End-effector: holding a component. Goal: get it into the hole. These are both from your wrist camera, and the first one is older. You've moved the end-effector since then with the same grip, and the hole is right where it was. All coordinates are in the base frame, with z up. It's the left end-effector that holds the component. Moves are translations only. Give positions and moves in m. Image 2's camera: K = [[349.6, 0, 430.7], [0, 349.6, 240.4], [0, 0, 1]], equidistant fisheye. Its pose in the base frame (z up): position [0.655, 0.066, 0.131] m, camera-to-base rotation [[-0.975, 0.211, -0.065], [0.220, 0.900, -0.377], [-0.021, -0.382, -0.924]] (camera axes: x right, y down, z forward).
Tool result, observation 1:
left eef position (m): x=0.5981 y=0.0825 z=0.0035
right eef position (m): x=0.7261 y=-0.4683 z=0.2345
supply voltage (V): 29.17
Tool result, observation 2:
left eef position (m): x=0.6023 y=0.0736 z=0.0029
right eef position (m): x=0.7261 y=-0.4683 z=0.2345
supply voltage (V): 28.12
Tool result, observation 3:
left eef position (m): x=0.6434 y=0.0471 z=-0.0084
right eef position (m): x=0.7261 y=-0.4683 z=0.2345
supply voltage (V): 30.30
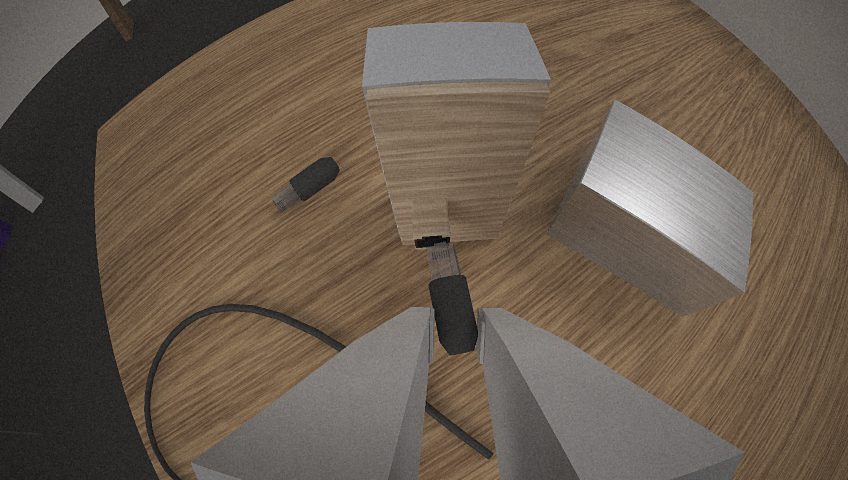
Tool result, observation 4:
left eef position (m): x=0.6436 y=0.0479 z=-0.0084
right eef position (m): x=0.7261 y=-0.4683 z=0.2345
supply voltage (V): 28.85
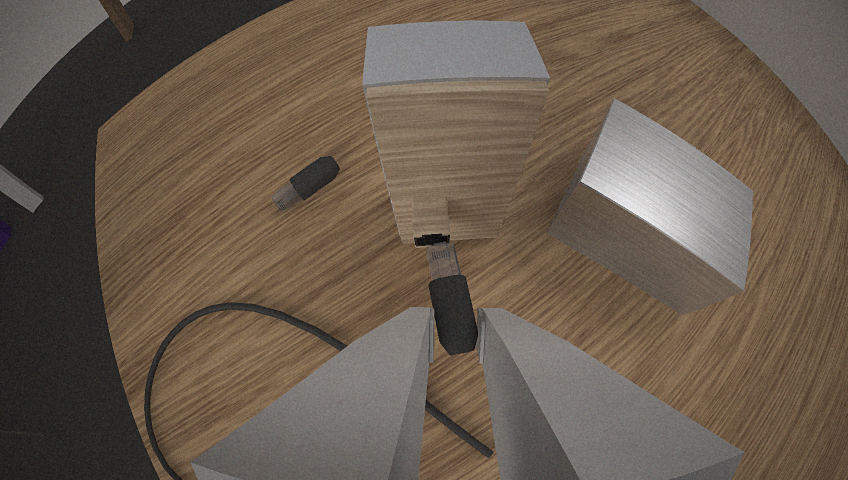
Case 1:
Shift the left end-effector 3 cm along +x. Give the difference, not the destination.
x=0.0300 y=0.0000 z=0.0000
